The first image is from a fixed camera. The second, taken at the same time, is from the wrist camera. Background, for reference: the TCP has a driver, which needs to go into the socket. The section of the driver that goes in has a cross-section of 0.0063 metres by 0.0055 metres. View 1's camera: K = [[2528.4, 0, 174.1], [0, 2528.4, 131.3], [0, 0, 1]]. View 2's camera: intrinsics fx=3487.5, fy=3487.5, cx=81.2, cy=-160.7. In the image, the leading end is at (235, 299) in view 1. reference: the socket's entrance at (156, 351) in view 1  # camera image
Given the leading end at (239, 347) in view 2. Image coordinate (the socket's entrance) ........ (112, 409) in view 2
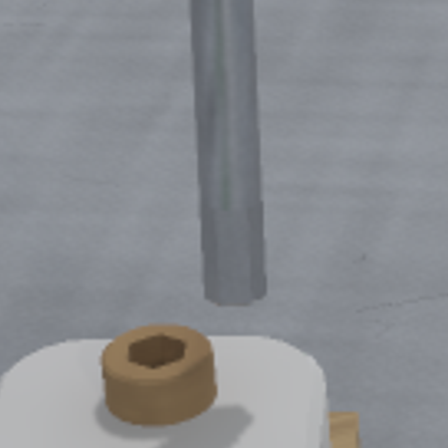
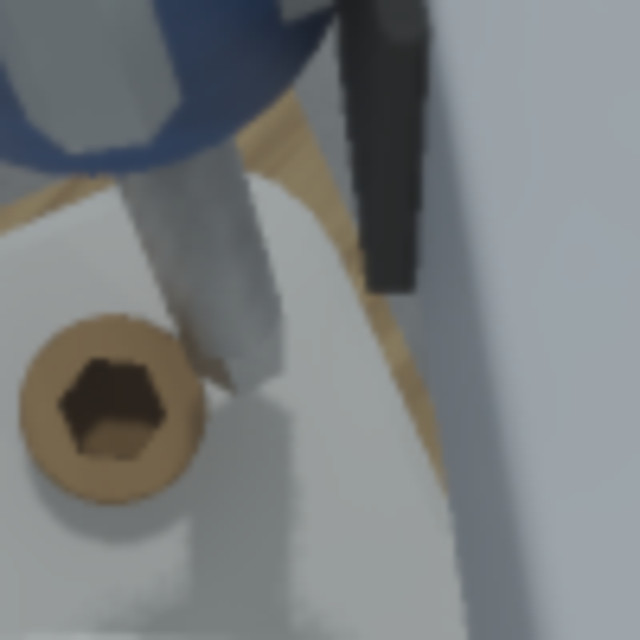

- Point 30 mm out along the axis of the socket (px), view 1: (126, 85)
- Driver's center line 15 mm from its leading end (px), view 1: (228, 153)
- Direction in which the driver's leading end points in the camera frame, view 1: [0.05, 0.98, 0.20]
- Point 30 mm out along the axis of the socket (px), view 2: (98, 421)
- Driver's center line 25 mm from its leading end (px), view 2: (200, 232)
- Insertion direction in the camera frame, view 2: [0.03, 0.14, 0.99]
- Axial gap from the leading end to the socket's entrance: 6 mm
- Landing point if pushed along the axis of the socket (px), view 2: (238, 347)
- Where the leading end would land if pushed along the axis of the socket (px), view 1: (240, 347)
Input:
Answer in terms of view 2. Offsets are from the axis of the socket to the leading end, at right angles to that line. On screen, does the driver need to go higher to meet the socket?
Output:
No
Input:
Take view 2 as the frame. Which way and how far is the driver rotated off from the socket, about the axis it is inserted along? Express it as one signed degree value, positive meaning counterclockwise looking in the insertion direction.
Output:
-23°
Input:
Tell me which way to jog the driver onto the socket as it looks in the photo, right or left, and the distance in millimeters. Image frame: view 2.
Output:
Left, 8 millimeters
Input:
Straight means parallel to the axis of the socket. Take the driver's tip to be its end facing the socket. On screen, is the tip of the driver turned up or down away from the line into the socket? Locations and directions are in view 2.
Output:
down
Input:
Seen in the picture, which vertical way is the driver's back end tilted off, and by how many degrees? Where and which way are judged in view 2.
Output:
Up, 14°
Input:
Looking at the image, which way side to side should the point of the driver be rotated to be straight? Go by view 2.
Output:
Left
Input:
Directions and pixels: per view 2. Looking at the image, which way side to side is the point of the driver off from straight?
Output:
Right
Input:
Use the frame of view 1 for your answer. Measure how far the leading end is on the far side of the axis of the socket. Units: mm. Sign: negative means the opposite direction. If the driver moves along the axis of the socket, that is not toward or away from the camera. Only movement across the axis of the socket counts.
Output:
-1
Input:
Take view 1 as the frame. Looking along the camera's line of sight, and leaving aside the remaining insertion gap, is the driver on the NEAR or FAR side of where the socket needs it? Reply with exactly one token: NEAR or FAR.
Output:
NEAR
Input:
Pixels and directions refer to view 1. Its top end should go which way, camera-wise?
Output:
Toward the camera.
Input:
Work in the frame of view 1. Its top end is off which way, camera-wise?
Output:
Away from the camera.
